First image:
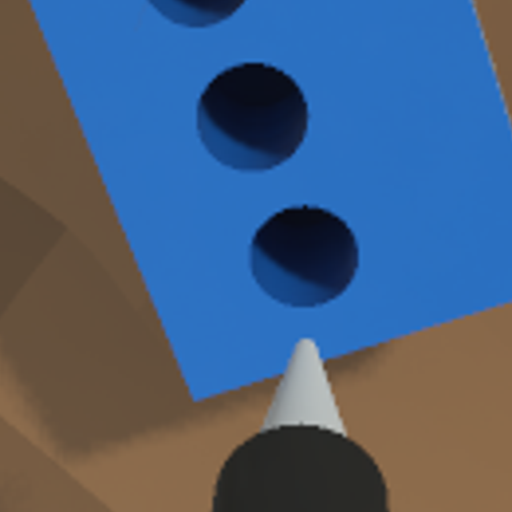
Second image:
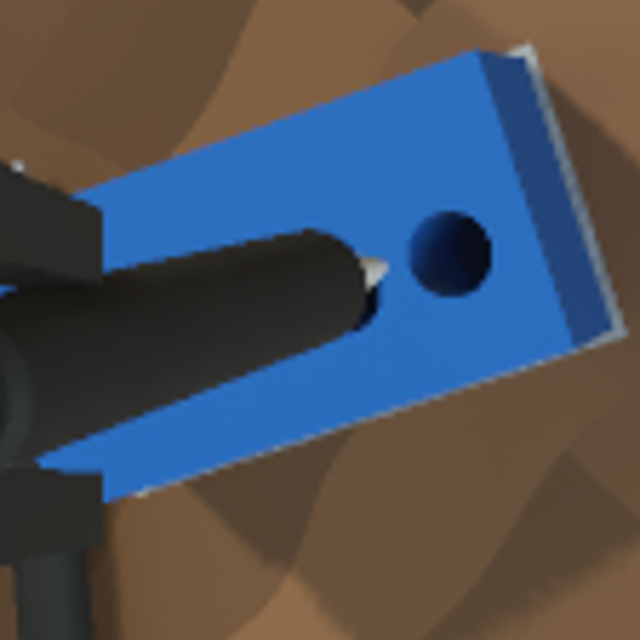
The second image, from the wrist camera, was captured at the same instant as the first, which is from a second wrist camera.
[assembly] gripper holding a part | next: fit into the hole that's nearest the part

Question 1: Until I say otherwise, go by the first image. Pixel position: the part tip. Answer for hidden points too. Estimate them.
(305,348)
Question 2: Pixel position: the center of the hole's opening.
(303,257)
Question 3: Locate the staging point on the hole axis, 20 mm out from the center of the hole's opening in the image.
(305,342)
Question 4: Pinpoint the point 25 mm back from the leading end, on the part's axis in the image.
(300,507)
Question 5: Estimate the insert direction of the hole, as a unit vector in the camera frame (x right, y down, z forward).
[0.13, -0.39, 0.91]
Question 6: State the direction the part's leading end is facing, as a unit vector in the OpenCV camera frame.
[0.15, -0.39, 0.91]
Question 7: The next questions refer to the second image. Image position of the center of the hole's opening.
(450,255)
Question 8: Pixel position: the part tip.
(380,267)
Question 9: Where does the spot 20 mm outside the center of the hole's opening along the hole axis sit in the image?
(406,264)
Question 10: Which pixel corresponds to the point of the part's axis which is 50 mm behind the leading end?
(220,314)
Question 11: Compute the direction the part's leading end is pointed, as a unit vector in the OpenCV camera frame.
[0.17, -0.19, 0.97]
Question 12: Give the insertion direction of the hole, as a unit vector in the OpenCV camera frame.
[0.17, -0.17, 0.97]
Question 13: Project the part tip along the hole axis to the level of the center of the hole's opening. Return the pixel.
(437,254)
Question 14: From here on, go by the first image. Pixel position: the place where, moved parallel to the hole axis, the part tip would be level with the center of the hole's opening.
(303,241)
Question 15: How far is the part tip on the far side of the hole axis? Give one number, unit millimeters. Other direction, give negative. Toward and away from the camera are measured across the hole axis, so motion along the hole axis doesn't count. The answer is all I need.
-1.5
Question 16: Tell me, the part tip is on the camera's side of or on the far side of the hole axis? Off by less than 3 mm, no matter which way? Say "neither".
neither
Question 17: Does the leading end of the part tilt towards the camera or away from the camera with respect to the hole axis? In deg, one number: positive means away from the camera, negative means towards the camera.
0
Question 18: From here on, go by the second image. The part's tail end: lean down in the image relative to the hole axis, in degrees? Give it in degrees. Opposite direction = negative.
1
